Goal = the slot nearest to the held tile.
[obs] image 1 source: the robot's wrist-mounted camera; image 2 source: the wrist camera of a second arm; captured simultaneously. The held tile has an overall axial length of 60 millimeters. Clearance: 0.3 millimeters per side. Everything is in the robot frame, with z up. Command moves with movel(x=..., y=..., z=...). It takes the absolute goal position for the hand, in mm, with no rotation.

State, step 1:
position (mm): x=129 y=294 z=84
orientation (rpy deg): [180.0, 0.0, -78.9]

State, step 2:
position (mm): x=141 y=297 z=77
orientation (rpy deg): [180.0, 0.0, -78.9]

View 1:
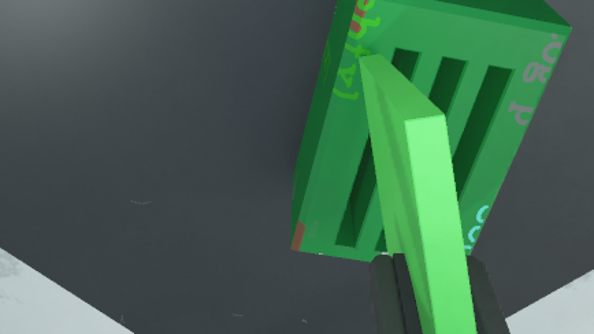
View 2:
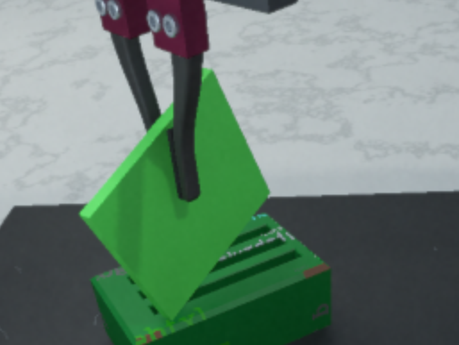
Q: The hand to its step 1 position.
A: movel(x=129, y=294, z=84)
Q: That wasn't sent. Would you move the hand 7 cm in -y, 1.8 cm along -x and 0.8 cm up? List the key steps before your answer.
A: Now at x=141 y=297 z=77
Move by x=-18 y=-70 z=8
x: 141 - 18 = 123
y: 297 - 70 = 227
z: 77 + 8 = 85
Answer: movel(x=123, y=227, z=85)
